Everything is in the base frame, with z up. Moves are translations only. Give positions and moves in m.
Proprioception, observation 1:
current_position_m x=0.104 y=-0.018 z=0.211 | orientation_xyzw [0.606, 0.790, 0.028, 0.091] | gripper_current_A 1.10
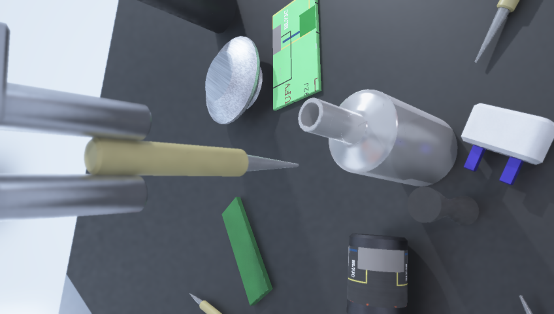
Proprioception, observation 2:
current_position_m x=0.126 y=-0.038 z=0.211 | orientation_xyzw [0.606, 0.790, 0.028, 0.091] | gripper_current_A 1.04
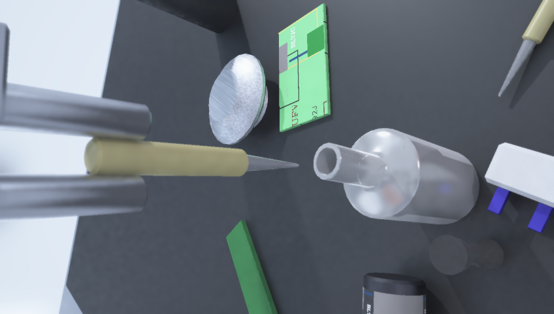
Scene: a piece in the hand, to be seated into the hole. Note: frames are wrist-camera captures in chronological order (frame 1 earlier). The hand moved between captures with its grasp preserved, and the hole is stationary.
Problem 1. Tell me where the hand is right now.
x=0.126 y=-0.038 z=0.211

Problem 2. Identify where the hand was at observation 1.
x=0.104 y=-0.018 z=0.211

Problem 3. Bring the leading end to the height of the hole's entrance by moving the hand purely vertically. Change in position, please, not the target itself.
x=0.000 y=0.000 z=-0.020
